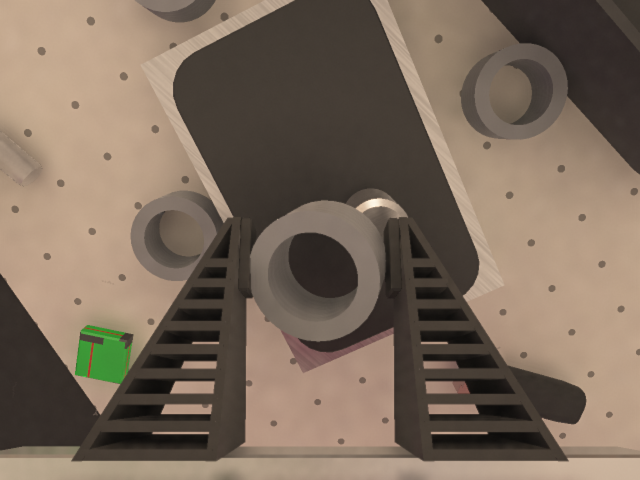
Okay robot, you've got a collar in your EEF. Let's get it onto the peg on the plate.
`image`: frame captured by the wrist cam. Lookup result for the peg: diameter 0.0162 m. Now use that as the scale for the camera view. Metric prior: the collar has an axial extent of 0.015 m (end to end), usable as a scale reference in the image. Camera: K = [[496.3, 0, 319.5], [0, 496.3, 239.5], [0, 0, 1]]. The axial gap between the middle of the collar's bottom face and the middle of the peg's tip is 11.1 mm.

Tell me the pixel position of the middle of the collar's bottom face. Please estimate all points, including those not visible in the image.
(327, 259)
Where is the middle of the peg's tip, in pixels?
(379, 231)
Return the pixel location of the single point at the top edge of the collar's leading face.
(327, 200)
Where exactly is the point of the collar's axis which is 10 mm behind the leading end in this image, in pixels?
(317, 271)
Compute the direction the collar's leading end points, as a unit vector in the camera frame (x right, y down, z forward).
[0.22, -0.21, 0.95]
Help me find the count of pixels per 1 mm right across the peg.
4.0
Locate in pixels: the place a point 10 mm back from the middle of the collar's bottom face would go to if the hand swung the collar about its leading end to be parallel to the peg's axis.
(328, 271)
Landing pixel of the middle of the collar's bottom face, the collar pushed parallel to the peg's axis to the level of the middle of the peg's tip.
(326, 247)
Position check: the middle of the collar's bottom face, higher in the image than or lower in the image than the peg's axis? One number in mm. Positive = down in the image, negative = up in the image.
4.1
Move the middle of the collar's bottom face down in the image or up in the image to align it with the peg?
up
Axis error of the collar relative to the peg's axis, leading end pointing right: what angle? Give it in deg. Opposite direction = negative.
13
